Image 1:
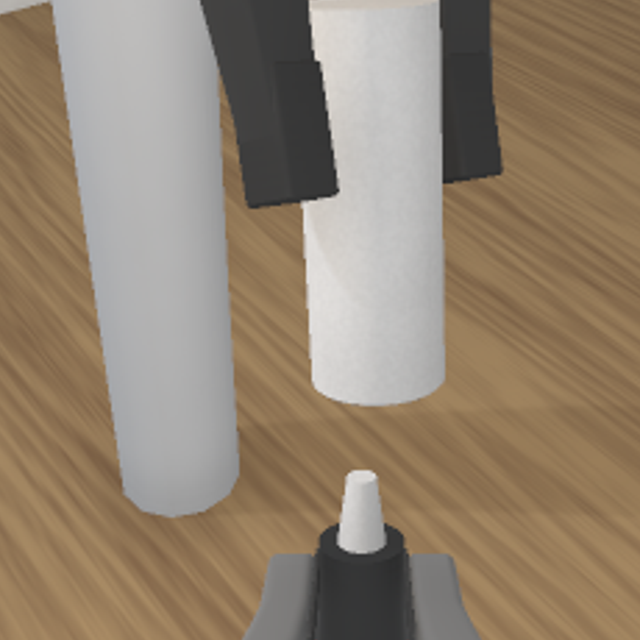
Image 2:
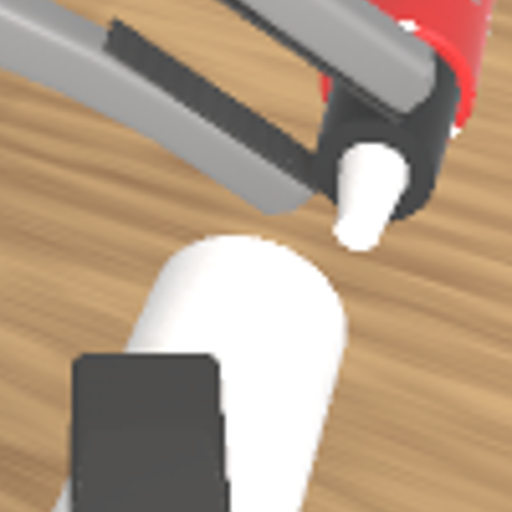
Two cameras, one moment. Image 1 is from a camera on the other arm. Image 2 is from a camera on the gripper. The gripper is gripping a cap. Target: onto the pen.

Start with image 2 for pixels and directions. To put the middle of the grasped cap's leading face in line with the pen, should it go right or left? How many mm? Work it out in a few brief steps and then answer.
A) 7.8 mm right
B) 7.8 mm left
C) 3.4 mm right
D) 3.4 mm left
Leading end at x=248, y=316, pen at x=357, y=232
Gap along the axis ≈ 18.9 mm
Pushed straight on, it lands at x=287, y=200
Its miss has a component of 76.6 px left
Scale that way ≈ 9.85 px/mm
Offset = 76.6 / 9.85 = 7.8 mm
Final answer: A

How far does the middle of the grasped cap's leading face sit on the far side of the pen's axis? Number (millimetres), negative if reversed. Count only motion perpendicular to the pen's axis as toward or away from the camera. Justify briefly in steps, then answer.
Image 2: leading end at x=248, y=316, pen at x=357, y=232
Image 1: leading end at x=378, y=378, pen at x=361, y=476
Let g be the gap along the axis, d the offset away from image 2's camera, and s the offset to the right in image 2
s ≈ -7.8 mm
In image 2 it looks 10.4 mm out along the axis: 0.61 g + 0.79 d + 0.03 s = 10.4
In image 1 it looks 13.5 mm out along the axis: 0.89 g + 0.2 d + 0.4 s = 13.5
Solving: g = 18.9 mm, d = -1.2 mm
Final answer: -1.2

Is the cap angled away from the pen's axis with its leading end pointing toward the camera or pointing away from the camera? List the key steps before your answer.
If it were straight, the cap would be seen about 41° from end-on
It's seen about 39° from end-on
Its back end leans 41 - 39 = 2° toward the camera, so its leading end points away from the camera
Final answer: away
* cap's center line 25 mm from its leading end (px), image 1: x=372, y=205
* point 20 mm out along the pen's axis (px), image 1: x=361, y=352
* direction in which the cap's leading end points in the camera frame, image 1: [0.04, 0.94, 0.35]
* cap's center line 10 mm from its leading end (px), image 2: x=224, y=383
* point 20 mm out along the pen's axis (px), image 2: x=323, y=360
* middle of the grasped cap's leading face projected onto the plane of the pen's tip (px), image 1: x=377, y=499

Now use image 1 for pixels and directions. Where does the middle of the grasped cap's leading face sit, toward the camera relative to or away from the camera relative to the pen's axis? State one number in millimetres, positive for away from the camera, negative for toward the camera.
-7.5

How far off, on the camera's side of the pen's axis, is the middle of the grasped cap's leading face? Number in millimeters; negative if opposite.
7.5
